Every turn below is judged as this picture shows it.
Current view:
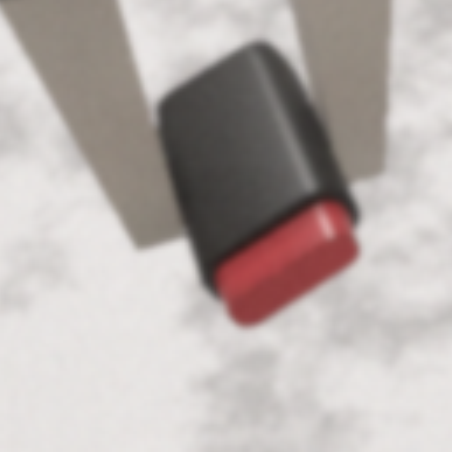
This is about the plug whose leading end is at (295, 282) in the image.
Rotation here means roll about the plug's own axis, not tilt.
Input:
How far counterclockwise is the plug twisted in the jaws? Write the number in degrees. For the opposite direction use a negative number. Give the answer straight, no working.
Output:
20

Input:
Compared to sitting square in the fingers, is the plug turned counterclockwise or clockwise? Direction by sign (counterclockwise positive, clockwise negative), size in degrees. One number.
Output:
20
